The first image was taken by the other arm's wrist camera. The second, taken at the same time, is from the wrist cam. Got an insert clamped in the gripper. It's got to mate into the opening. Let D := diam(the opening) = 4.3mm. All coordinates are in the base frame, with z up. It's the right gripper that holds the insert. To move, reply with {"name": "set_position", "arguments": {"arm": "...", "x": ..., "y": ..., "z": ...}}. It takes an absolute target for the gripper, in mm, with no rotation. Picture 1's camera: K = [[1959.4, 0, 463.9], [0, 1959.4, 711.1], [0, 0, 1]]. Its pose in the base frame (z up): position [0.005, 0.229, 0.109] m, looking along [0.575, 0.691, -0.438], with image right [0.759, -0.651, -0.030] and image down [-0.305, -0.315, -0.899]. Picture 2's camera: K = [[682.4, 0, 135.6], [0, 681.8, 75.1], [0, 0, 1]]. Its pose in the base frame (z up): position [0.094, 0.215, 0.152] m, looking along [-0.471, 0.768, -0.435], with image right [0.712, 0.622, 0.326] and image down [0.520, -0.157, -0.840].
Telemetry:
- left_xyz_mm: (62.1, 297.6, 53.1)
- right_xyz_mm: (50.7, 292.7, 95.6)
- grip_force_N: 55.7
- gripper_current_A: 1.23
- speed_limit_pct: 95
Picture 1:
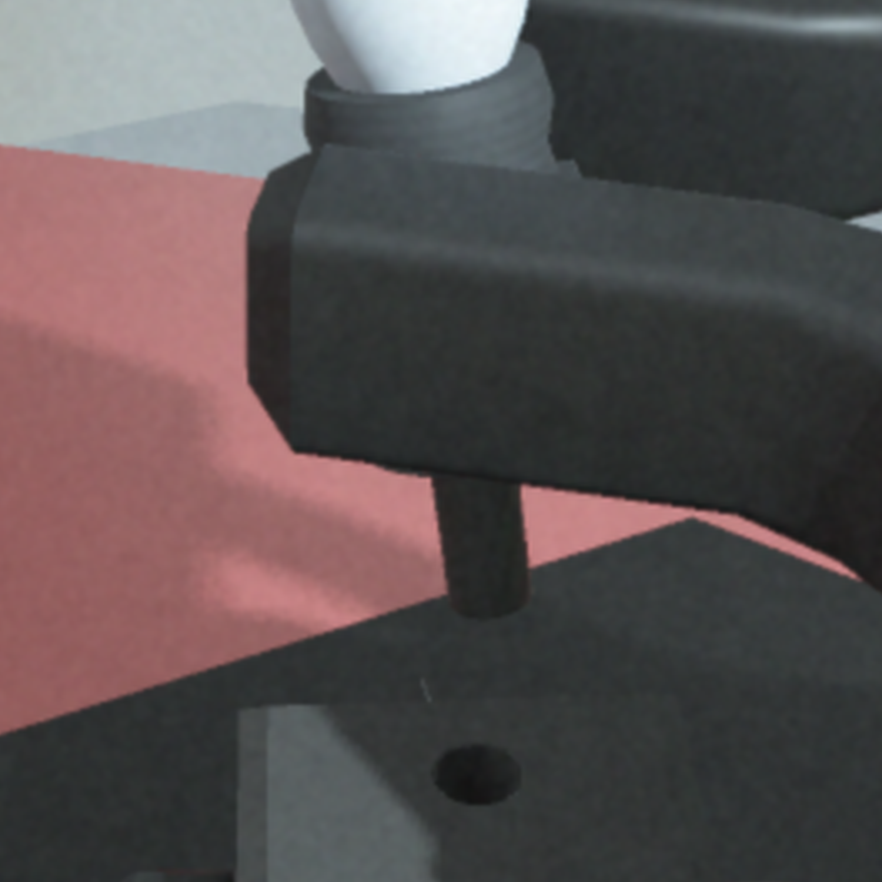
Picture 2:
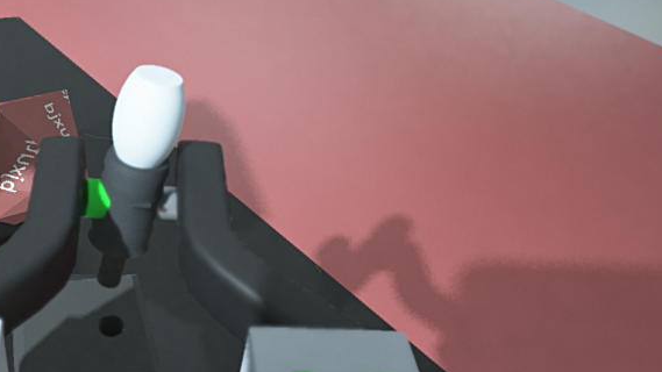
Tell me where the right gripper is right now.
(50.7, 292.7, 95.6)

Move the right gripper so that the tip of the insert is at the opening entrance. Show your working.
Now at (50.7, 292.7, 95.6)
Move by (2.0, 3.7, -10.9)
x: 50.7 + 2.0 = 52.7
y: 292.7 + 3.7 = 296.4
z: 95.6 - 10.9 = 84.7
So: {"name": "set_position", "arguments": {"arm": "right", "x": 52.7, "y": 296.4, "z": 84.7}}

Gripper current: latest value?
1.23 A
